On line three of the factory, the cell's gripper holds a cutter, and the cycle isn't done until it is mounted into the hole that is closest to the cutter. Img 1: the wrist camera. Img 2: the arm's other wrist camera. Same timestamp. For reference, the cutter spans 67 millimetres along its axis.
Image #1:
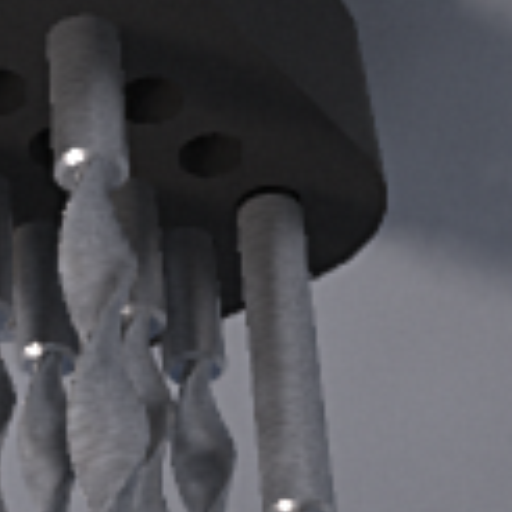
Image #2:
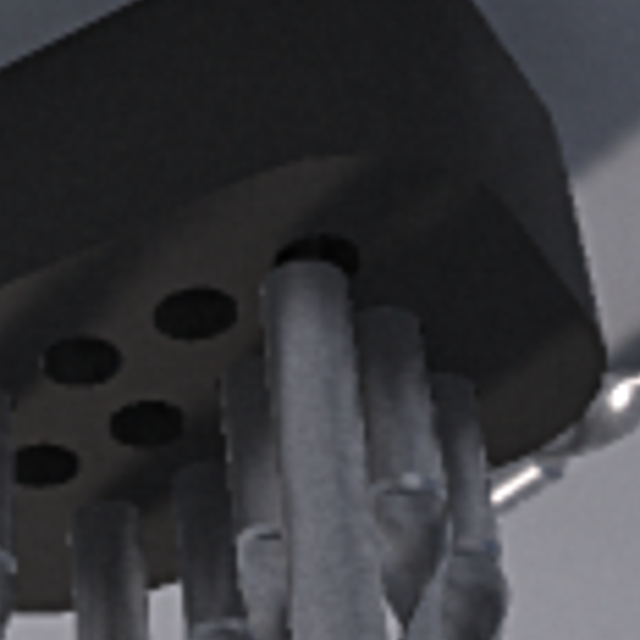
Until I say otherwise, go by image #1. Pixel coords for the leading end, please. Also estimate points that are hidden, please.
[269, 209]

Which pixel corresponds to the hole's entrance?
[268, 206]

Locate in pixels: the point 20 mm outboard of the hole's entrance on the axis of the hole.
[295, 401]

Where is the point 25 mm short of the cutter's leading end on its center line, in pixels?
[294, 461]

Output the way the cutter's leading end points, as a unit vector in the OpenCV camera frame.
[0.03, -0.82, 0.58]

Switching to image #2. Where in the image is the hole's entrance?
[316, 264]

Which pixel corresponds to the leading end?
[302, 280]

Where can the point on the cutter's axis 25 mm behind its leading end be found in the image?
[339, 630]

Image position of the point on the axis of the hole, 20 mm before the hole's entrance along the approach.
[352, 530]

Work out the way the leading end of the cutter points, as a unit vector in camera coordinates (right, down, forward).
[0.01, -0.84, 0.54]

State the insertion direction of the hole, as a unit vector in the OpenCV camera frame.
[0.00, -0.82, 0.57]

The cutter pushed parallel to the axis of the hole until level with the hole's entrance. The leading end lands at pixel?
[300, 265]

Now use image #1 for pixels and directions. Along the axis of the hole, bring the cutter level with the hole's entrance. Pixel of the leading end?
[267, 198]

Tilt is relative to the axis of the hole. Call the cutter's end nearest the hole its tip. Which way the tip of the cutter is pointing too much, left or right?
It points too much to the right.

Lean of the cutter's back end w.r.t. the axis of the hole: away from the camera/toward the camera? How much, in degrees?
toward, 1 degree

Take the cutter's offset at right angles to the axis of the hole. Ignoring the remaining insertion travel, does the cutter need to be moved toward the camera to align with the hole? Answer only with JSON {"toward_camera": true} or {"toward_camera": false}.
{"toward_camera": false}

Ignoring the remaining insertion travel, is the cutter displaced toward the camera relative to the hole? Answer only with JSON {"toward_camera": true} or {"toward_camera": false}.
{"toward_camera": true}

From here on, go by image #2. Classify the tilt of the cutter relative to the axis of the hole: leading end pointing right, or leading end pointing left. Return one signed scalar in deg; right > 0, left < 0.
+1

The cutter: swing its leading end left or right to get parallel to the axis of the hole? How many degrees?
left, 1 degree
